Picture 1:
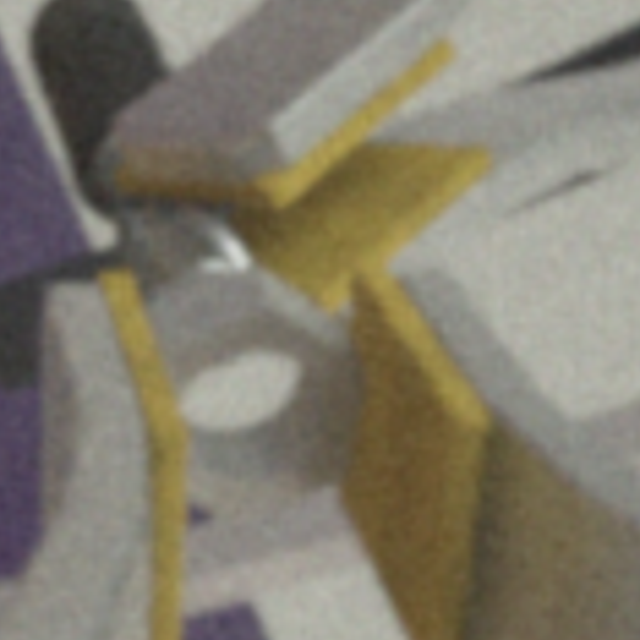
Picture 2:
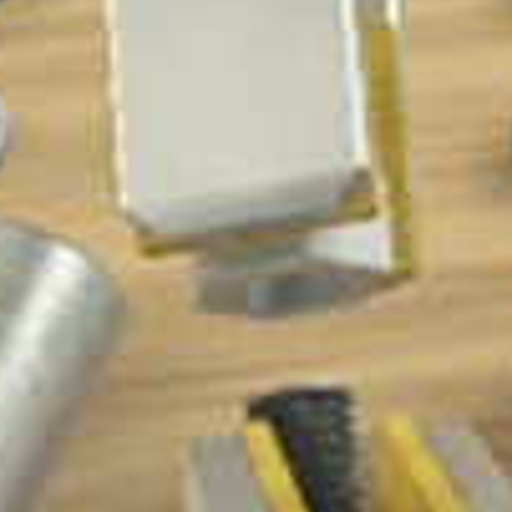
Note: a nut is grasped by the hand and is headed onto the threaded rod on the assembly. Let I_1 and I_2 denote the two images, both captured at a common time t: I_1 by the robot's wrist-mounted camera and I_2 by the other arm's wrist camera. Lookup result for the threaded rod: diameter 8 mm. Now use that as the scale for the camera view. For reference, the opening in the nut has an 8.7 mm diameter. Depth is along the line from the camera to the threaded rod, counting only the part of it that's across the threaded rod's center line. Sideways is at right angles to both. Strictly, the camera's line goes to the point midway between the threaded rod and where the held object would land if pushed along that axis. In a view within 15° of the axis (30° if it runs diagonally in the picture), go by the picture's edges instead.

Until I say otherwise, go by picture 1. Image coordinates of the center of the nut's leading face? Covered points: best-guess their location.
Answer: (229, 367)

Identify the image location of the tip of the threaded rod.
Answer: (209, 318)

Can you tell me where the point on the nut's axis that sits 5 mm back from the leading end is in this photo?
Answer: (245, 405)

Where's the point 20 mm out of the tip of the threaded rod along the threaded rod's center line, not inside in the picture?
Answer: (276, 468)

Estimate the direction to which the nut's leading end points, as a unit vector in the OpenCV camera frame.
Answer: [-0.01, -0.42, 0.91]

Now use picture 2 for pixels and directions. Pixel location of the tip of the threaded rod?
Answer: (297, 393)

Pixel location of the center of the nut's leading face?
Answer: (289, 293)

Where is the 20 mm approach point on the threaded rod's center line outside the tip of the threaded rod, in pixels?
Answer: (274, 120)

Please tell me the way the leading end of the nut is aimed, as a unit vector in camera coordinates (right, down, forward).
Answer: [0.04, 0.98, -0.19]

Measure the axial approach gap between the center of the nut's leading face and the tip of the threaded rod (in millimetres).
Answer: 7.2 mm

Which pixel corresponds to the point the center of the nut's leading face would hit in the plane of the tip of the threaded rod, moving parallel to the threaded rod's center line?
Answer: (297, 393)

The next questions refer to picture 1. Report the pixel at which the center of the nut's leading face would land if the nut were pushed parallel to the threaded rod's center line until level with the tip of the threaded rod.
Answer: (208, 318)

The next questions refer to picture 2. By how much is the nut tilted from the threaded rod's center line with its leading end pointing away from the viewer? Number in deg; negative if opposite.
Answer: 0
